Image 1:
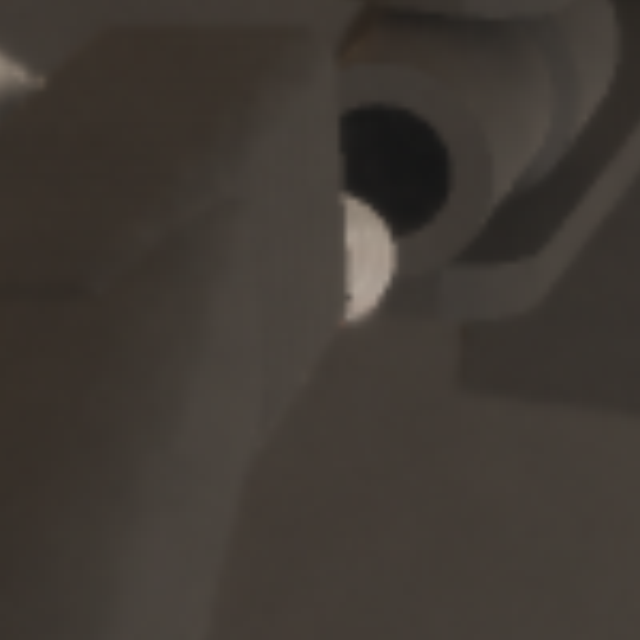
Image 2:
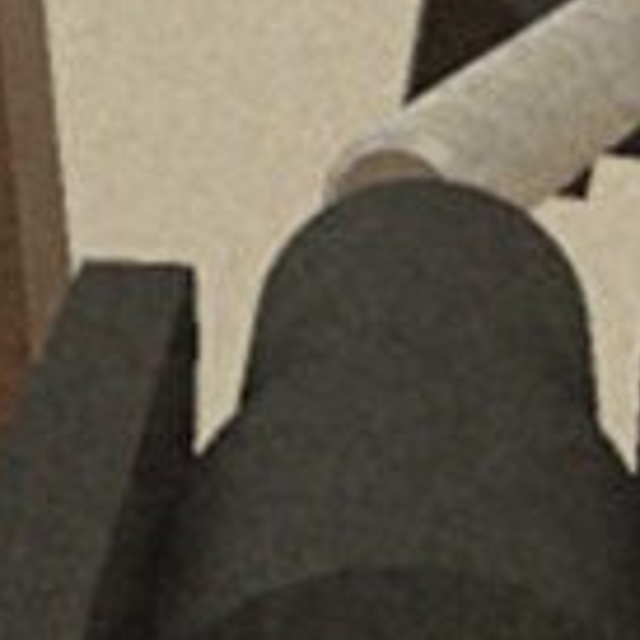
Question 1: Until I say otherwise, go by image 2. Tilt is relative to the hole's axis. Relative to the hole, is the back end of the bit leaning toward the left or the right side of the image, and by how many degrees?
Toward the right side, 18 degrees

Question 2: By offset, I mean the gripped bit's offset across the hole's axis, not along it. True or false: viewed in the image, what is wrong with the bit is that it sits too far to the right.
False

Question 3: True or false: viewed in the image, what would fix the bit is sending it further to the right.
True
